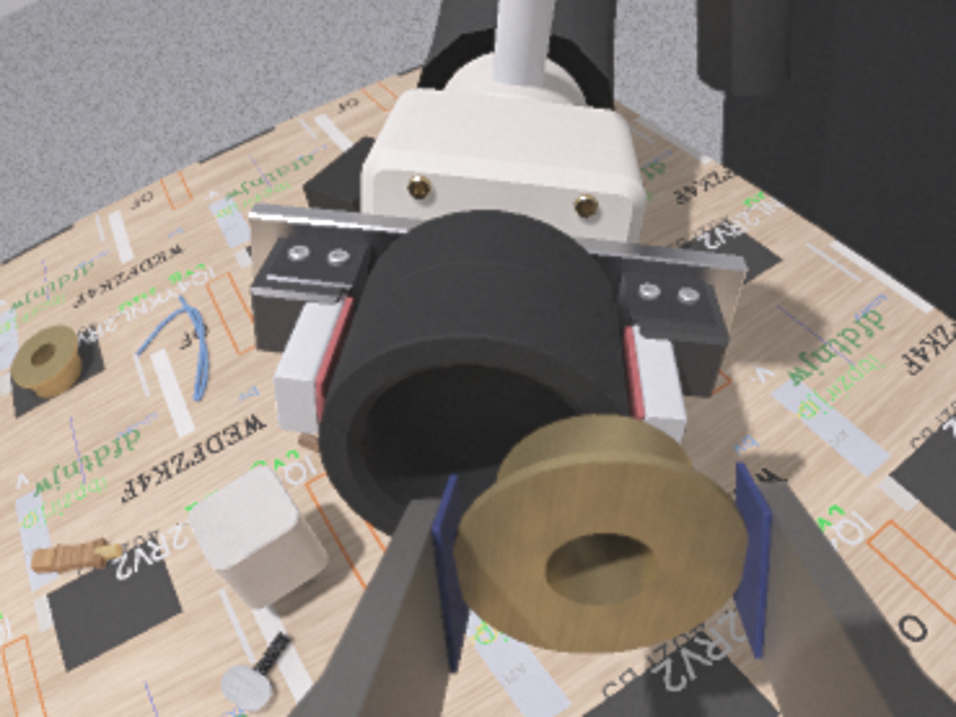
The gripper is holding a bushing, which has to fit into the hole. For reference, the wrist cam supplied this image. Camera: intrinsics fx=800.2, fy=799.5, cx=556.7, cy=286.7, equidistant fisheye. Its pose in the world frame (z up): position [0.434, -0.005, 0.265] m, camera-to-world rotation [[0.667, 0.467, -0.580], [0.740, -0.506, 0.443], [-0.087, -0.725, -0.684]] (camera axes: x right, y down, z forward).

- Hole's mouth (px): x=473, y=464
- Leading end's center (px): x=595, y=492
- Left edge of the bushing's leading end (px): x=495, y=490
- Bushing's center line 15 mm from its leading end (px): x=600, y=562
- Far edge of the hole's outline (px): x=477, y=538
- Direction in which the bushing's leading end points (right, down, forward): [-0.01, -0.49, 0.87]
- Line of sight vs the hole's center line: 45°
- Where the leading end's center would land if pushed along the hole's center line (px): x=594, y=476
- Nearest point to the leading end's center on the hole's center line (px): x=472, y=480
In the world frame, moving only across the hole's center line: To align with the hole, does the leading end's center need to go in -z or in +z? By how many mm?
+z, 4.5 mm
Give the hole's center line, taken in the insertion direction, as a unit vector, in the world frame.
[-0.74, 0.64, -0.19]
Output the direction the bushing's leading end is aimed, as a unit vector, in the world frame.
[-0.74, 0.62, -0.24]
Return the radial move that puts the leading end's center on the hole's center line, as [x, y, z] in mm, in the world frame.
[-13.2, -14.0, 4.5]
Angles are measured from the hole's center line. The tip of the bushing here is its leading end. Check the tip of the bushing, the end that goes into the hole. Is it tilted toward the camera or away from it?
Away from it
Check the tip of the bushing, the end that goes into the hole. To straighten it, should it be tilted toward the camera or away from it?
Toward the camera
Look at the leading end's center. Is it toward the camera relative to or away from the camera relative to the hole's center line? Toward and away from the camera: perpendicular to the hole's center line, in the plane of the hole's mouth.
Away
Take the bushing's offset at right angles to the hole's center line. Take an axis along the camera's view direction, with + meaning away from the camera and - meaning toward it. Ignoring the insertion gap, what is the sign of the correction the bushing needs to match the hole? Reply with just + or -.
-
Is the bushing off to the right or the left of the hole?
It's off to the right.
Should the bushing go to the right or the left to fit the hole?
It should go to the left.
